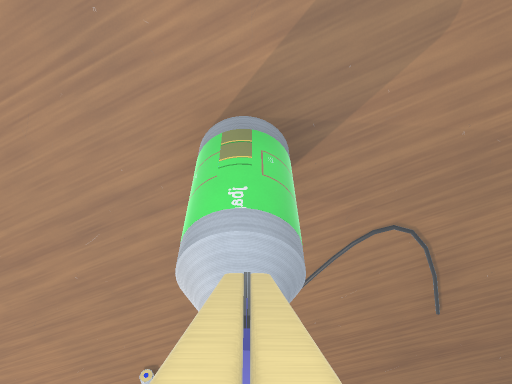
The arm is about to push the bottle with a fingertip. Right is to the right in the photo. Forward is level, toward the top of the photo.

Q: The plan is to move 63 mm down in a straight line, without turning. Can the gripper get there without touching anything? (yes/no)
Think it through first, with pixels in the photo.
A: Path of the gripper's tip: [247, 278] to [248, 169]
Height above the table: 119 mm to 56 mm
After 24 mm, a finger hits the bottle at [246, 234].
Answer: no
